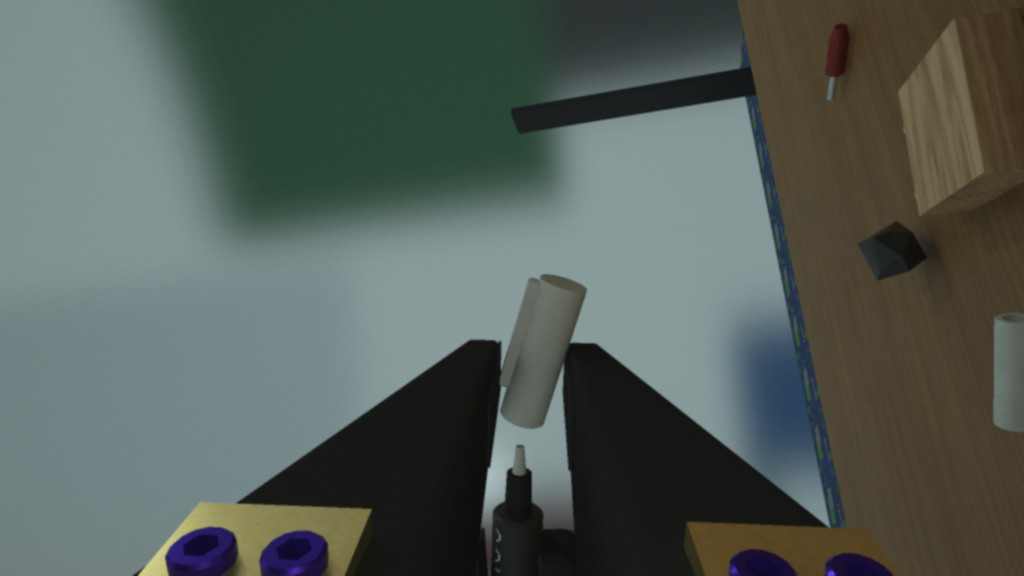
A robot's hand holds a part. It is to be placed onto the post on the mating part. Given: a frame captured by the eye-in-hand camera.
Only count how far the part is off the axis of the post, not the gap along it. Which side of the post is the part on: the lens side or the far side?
the far side
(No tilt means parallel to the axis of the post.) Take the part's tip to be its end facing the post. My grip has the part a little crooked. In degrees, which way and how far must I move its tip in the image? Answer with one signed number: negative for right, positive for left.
-14°
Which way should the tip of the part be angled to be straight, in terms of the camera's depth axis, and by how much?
Toward the camera, 6°
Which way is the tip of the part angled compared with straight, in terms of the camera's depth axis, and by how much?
Away from the camera, 6°
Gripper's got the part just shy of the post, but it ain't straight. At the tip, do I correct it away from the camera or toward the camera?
Toward
